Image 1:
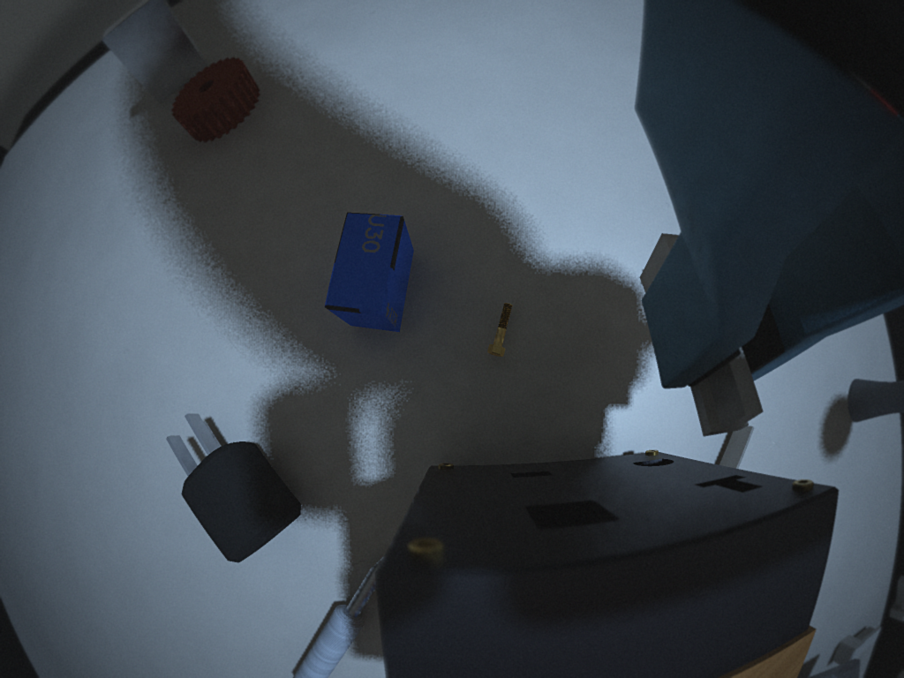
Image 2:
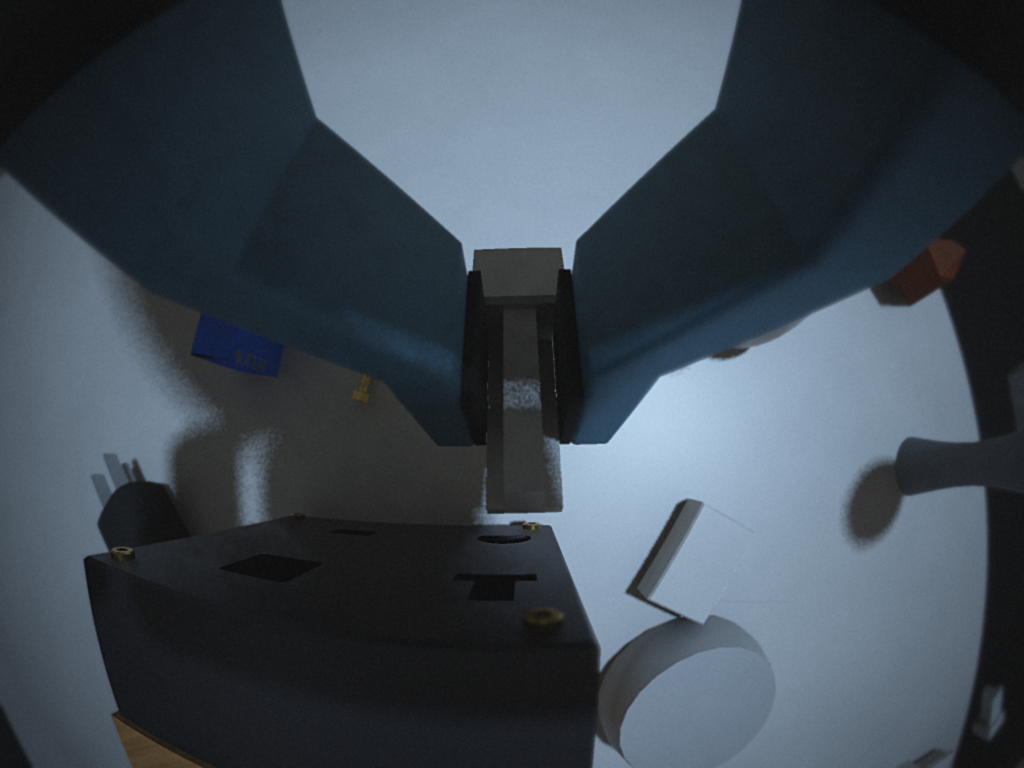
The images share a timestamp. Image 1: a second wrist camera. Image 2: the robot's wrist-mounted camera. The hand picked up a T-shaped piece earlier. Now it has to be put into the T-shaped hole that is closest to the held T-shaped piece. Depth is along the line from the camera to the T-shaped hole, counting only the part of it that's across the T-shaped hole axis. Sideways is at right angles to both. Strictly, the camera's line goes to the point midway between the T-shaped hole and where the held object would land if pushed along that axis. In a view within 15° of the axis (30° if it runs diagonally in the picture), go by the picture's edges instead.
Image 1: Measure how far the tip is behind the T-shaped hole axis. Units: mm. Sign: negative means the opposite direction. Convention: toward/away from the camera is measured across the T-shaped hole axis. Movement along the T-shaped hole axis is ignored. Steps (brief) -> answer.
Image 1: tip at (738, 424), T-shaped hole at (733, 484)
Image 2: tip at (524, 503), T-shaped hole at (493, 586)
Let g be the gap along the axis, d the offset away from image 1's camera, and s the offset to the right in image 1
s ≈ 0.6 mm
In image 1 it looks 12.9 mm out along the axis: 0.97 g + 0.24 d = 12.9
In image 2 it looks 4.9 mm across the axis (right is positive): 0.73 d + 0.69 s = 4.9
Solving: g = 11.8 mm, d = 6.1 mm
=> +6.1
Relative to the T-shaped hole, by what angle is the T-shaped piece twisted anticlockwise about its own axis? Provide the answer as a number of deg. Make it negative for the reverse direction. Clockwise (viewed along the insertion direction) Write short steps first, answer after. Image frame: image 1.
Across its tip, its midline runs from (718, 427) to (756, 420)
Matched to the T-shaped hole, that would run from (718, 427) to (756, 420)
So it's rolled about 0°
=> 0
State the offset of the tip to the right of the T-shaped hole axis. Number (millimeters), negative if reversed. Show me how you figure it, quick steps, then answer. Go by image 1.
Tip at (738, 424), T-shaped hole at (733, 484)
Gap along the axis ≈ 11.7 mm
Pushed straight in, it lands at (736, 477)
Its miss has a component of 2.7 px to the right
Scale that way ≈ 4.39 px/mm
Offset = 2.7 / 4.39 = 0.6 mm
=> +0.6
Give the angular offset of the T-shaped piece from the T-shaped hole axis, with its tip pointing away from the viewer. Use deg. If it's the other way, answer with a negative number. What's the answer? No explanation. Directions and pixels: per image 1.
-16
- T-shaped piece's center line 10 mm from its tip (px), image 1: (725, 382)
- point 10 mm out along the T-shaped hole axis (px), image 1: (735, 435)
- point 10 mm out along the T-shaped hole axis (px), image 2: (492, 519)
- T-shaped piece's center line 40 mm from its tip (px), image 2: (519, 302)
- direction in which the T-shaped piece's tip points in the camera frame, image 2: [0.01, 0.86, -0.52]
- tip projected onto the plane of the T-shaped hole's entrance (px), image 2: (525, 578)
